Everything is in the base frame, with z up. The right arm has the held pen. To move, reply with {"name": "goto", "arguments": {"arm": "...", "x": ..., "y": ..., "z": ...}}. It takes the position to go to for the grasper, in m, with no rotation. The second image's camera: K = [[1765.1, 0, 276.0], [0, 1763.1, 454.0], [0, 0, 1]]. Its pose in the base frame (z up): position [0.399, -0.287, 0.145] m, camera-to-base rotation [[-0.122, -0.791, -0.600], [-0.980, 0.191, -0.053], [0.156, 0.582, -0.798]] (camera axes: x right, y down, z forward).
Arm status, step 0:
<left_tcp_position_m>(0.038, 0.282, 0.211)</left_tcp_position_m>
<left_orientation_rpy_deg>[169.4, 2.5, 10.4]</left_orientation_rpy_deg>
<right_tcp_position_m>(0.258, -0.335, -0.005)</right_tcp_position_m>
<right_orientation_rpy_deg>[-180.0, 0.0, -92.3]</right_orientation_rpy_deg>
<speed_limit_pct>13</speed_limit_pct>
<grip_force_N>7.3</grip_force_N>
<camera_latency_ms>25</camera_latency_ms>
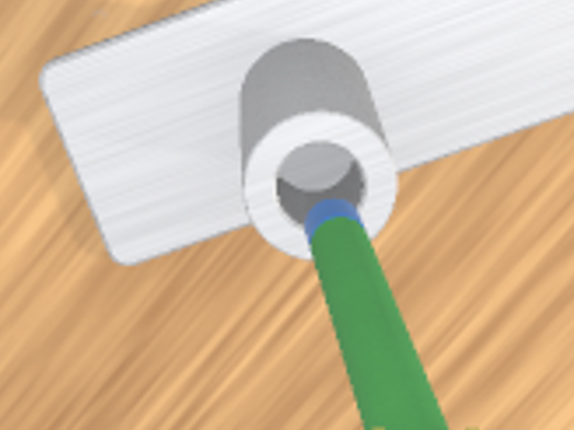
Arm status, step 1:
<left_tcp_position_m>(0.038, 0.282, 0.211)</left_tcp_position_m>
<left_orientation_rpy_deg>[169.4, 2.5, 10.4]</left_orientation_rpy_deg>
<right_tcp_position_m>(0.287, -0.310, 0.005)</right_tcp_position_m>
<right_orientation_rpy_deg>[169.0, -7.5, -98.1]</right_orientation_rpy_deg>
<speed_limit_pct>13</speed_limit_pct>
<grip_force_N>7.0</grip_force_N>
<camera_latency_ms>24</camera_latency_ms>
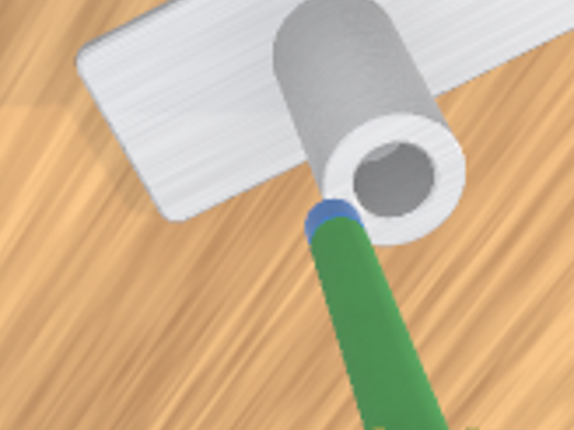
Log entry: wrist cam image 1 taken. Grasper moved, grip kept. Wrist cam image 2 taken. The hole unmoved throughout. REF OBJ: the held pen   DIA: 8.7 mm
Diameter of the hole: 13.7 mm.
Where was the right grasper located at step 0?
(0.258, -0.335, -0.005)

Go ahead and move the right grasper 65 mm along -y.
{"name": "goto", "arguments": {"arm": "right", "x": 0.287, "y": -0.375, "z": 0.005}}

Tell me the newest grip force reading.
7.0 N
